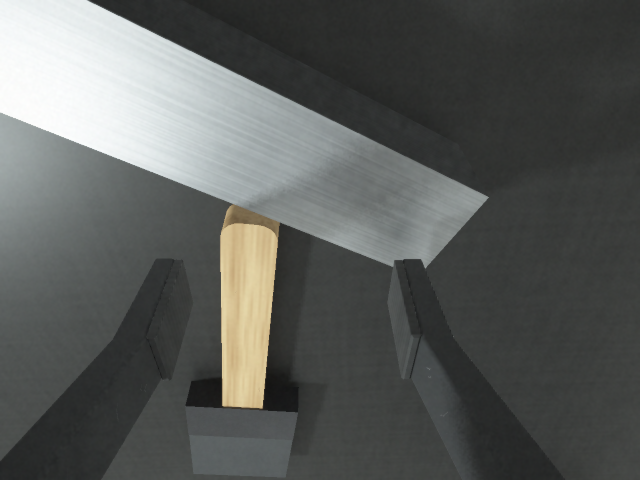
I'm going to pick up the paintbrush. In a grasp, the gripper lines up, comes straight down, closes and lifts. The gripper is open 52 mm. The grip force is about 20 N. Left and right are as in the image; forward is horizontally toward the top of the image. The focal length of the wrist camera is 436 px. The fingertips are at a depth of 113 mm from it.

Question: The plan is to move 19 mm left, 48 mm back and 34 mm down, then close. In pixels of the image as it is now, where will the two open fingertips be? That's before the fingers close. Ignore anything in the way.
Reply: (183, 309) and (317, 309)

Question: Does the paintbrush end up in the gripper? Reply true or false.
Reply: true

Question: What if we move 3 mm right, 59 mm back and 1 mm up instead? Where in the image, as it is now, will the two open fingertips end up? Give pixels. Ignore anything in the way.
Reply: (229, 407) and (381, 406)
